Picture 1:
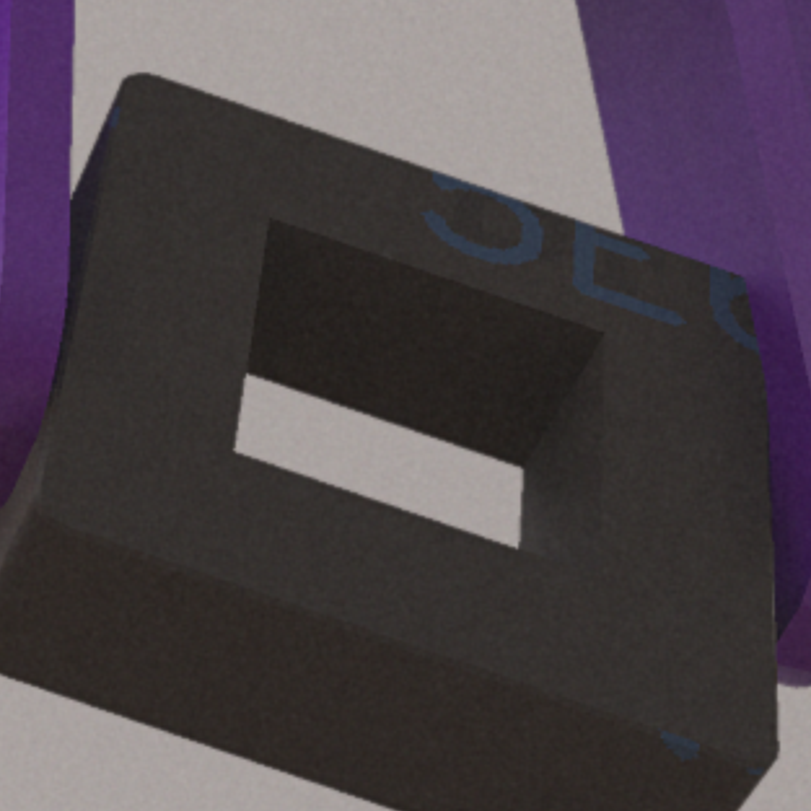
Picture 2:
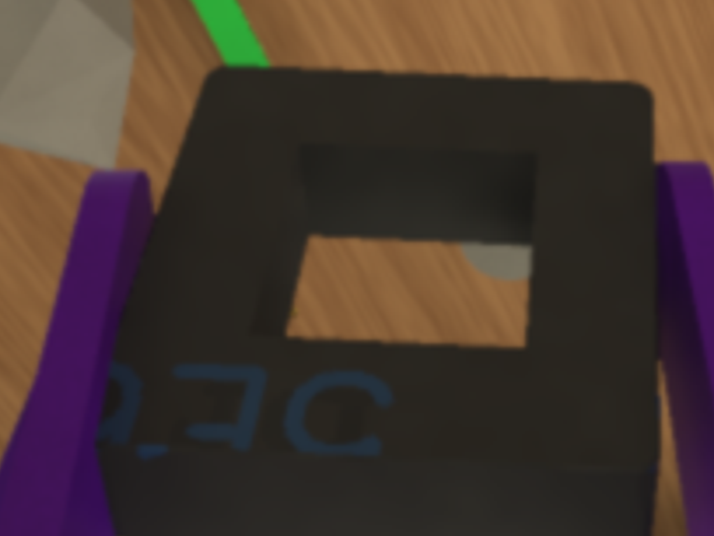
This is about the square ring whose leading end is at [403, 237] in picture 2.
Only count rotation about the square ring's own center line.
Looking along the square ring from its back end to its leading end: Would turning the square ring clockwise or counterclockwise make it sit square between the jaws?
Clockwise
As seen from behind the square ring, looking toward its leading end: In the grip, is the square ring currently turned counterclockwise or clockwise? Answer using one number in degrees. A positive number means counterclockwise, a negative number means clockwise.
7
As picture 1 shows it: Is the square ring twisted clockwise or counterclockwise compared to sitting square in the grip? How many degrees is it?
Clockwise, 7°
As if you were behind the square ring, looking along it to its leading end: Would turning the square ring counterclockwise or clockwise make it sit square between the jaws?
Clockwise
